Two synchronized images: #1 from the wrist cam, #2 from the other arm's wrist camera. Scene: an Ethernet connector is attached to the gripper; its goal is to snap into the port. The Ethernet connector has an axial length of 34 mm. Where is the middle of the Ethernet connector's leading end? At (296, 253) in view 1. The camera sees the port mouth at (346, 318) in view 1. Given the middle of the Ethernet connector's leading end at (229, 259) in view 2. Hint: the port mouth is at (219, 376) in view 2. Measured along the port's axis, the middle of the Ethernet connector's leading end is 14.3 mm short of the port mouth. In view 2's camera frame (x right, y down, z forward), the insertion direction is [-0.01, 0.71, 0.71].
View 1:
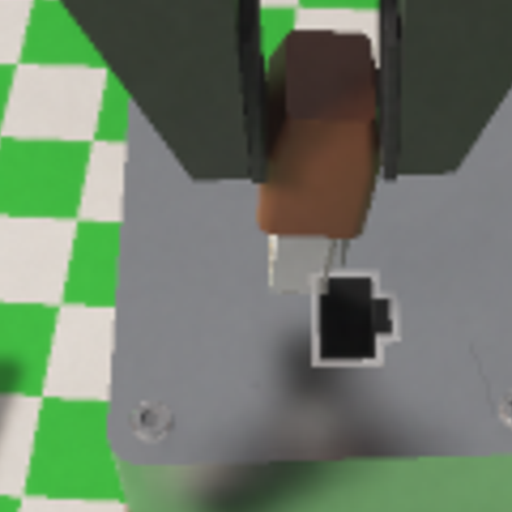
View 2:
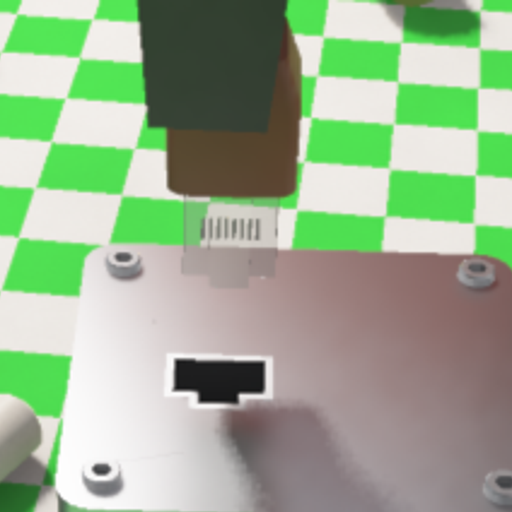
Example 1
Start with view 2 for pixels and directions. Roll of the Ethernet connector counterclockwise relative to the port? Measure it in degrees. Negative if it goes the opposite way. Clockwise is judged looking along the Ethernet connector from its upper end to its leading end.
0.0

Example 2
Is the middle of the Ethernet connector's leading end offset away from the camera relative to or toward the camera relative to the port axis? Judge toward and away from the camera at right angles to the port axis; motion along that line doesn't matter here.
Away

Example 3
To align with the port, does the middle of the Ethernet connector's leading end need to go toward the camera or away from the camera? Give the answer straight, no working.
Toward

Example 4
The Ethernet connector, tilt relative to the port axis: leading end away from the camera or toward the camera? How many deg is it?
Away, 7.6 degrees

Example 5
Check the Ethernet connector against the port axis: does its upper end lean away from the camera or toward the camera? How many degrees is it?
Toward, 7.6 degrees

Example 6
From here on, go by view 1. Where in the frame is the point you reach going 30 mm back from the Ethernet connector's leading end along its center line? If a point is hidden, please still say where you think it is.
(325, 98)

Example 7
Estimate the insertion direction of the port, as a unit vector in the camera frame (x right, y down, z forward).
[0.01, 0.58, 0.81]

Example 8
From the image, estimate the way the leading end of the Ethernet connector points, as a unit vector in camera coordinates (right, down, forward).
[-0.12, 0.58, 0.81]

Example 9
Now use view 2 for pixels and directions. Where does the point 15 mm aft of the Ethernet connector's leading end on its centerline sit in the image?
(232, 167)

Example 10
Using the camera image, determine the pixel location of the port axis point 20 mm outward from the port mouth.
(222, 249)

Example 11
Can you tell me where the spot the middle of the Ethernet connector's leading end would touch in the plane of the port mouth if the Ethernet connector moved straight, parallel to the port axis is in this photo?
(226, 348)

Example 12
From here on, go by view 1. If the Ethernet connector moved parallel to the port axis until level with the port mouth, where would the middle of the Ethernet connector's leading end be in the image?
(299, 313)

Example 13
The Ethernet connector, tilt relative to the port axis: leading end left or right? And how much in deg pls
Left, 7.6 degrees

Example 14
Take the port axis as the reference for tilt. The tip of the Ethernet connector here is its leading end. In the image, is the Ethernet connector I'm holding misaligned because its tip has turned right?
No

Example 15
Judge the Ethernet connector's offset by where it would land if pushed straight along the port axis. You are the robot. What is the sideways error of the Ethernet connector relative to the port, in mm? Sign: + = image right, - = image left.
-5.9 mm

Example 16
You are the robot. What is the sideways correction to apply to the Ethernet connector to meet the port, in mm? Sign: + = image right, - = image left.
+5.9 mm
